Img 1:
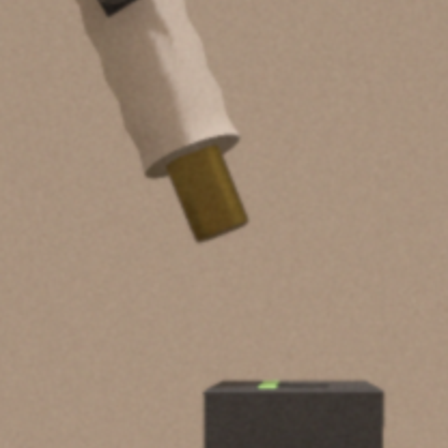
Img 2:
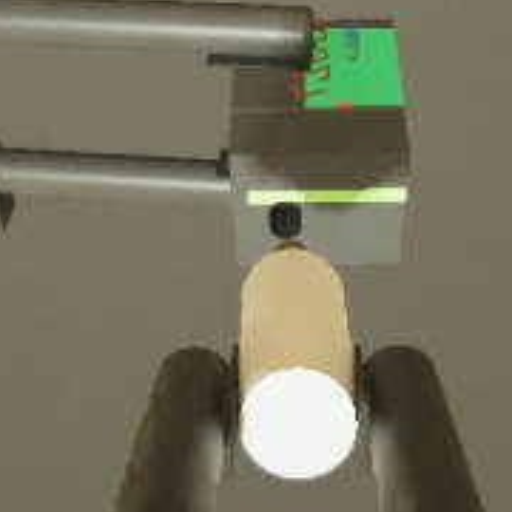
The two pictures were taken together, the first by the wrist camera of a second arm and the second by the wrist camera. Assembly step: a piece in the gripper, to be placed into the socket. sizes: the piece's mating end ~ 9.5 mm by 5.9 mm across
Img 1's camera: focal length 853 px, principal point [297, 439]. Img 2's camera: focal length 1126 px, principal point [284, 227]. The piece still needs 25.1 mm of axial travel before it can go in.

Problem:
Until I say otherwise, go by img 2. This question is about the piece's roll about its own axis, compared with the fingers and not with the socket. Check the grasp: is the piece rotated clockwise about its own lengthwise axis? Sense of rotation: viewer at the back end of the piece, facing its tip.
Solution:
no

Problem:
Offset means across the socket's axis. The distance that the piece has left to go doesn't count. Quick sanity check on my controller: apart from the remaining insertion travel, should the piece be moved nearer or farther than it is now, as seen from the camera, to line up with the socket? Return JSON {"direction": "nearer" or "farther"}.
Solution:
{"direction": "farther"}

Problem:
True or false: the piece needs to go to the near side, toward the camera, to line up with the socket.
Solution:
False

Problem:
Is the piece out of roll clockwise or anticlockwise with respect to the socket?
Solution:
anticlockwise

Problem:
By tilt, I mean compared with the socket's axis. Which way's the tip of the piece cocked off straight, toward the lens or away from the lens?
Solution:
Away

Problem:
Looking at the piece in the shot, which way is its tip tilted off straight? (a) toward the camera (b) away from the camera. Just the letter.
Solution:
b
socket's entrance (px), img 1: [303, 385]
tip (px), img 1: [223, 232]
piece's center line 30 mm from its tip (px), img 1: [151, 55]
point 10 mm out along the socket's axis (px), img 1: [303, 325]
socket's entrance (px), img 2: [285, 220]
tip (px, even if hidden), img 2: [292, 265]
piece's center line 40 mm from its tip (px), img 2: [296, 387]
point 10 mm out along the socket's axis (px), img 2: [285, 257]
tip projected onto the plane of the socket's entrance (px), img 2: [290, 166]
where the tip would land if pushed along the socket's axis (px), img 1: [224, 385]

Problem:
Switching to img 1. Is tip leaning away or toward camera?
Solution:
toward

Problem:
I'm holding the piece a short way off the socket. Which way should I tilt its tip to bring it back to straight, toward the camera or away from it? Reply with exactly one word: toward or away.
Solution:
away

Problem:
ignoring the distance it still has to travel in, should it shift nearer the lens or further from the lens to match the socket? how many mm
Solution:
nearer the lens, 1.6 mm

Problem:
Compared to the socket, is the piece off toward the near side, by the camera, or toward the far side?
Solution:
Toward the far side, 1.6 mm.

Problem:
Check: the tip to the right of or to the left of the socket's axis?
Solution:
left

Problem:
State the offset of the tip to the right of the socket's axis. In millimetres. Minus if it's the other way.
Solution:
-13.0

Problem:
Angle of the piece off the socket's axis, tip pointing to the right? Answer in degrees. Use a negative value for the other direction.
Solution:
22
